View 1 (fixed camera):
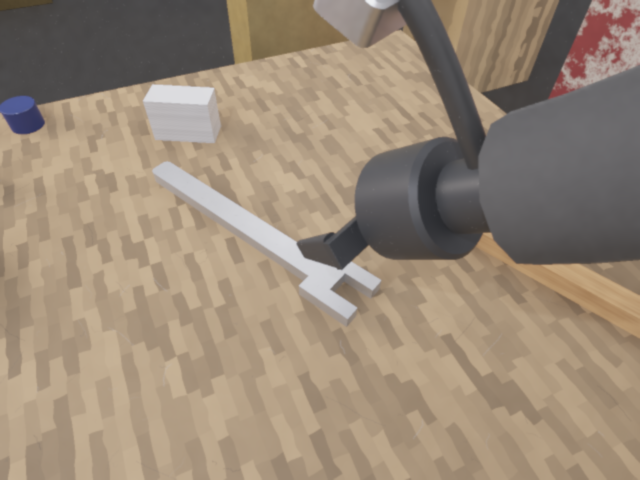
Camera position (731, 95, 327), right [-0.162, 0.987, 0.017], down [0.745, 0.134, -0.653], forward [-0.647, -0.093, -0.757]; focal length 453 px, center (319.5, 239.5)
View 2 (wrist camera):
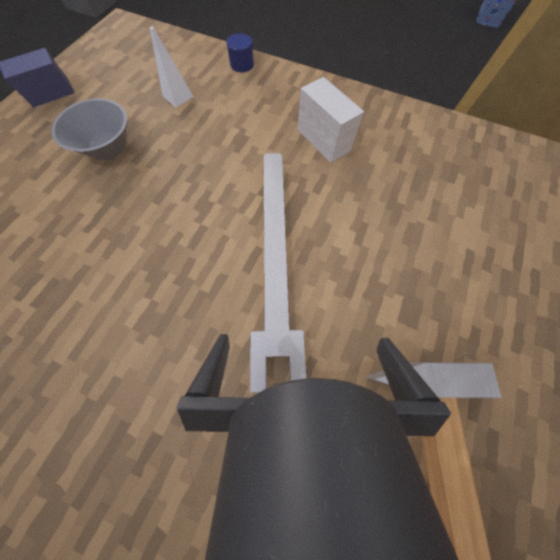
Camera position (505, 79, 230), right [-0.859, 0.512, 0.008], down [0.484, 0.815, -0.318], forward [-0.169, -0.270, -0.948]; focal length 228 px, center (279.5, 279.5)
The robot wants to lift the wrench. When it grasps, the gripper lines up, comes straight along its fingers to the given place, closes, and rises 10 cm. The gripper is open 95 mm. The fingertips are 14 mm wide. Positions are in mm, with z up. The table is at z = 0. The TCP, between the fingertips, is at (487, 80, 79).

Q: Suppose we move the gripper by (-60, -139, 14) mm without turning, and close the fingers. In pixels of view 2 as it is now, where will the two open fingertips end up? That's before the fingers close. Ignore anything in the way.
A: (213, 144) and (334, 146)

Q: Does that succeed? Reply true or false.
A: false
